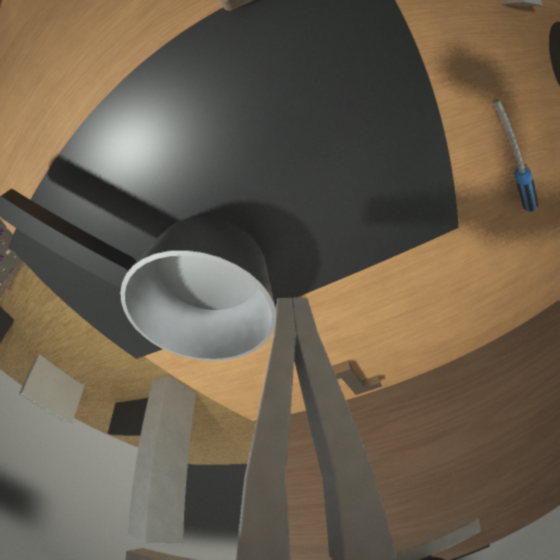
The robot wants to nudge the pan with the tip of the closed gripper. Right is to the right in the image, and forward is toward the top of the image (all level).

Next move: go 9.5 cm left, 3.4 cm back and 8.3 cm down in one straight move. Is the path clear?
Yes.
